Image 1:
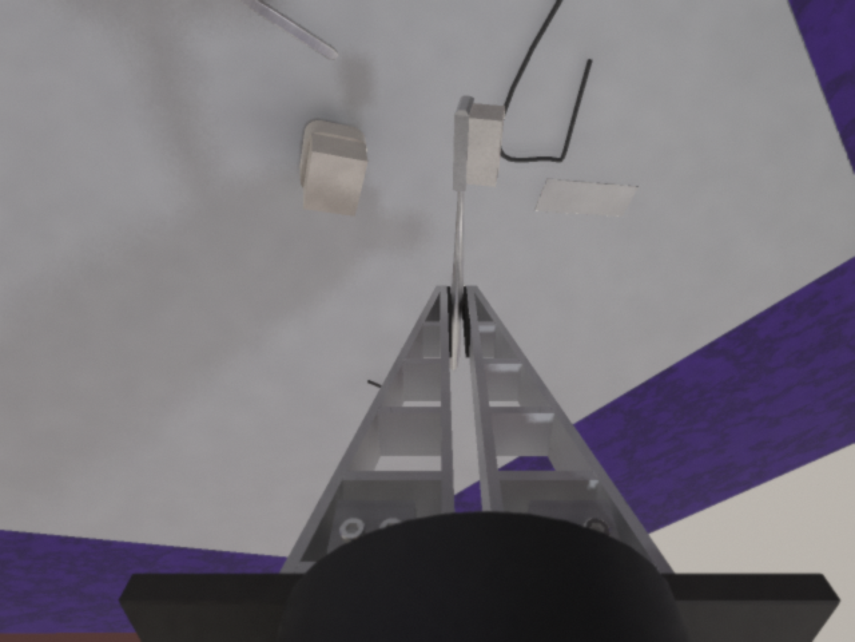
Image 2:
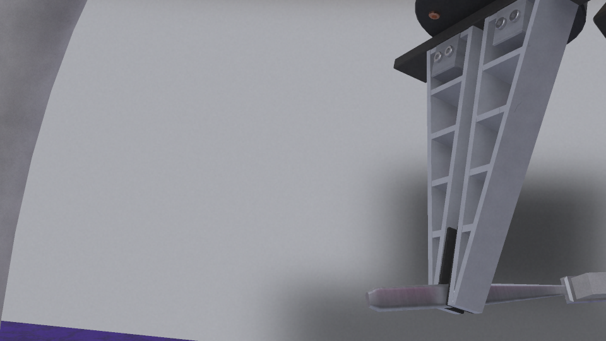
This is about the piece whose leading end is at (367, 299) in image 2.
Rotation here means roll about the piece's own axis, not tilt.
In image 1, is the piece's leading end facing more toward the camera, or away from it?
away

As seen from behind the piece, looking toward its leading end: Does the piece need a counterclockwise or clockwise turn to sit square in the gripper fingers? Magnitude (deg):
counterclockwise, 11°
